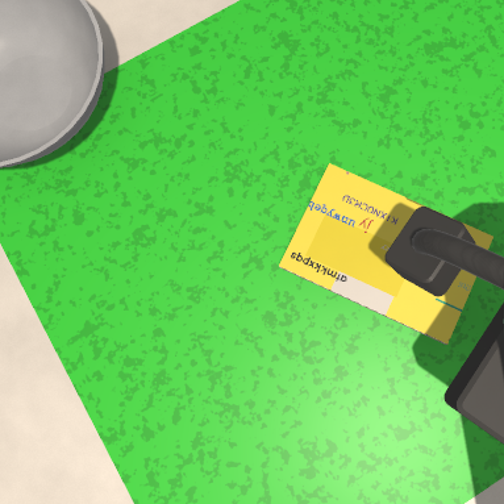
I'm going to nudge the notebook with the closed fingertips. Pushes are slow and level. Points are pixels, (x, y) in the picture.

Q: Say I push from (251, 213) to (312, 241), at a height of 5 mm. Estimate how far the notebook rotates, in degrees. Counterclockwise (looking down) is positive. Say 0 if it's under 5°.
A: 0
